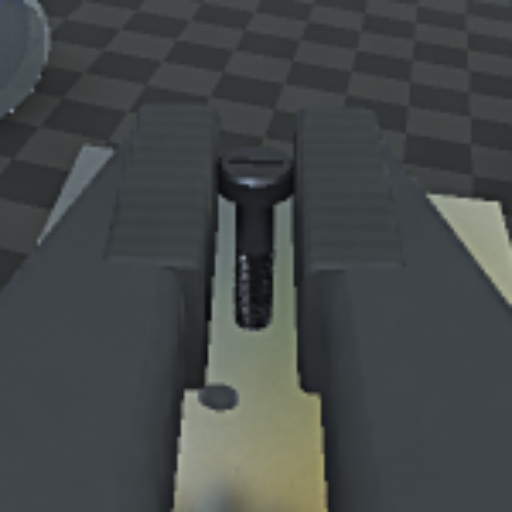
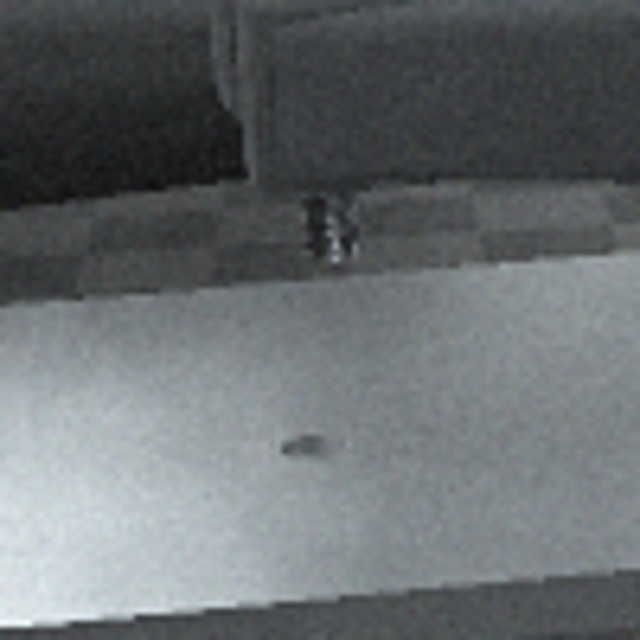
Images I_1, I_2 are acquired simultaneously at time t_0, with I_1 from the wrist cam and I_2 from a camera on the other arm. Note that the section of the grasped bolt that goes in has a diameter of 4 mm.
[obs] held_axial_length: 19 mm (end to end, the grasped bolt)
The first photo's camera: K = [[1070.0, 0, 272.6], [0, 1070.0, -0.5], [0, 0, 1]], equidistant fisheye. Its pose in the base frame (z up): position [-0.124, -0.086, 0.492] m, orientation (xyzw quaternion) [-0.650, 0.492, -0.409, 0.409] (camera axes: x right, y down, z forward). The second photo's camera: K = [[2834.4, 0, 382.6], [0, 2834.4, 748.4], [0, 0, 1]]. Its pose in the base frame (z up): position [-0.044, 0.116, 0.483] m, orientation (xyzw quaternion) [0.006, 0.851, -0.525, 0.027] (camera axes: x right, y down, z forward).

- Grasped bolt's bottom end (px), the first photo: (253, 320)
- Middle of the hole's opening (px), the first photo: (218, 396)
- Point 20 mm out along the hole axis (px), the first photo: (238, 251)
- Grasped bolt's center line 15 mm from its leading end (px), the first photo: (255, 196)
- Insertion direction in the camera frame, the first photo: [-0.13, 0.93, 0.33]
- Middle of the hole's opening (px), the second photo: (314, 446)
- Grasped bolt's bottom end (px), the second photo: (333, 252)
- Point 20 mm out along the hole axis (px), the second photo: (295, 168)
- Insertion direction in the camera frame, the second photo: [0.05, 0.89, 0.45]
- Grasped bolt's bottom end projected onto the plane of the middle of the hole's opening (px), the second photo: (344, 431)
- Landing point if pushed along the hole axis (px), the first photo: (238, 413)

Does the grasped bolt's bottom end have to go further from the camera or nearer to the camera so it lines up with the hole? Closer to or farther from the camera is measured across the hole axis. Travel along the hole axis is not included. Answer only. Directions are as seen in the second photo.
Nearer

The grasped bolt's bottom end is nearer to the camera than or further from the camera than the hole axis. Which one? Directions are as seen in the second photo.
Further

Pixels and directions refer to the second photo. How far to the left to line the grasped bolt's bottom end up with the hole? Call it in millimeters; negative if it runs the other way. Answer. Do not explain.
2.2

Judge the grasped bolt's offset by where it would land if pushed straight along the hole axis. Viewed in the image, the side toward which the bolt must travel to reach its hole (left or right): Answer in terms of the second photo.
Left
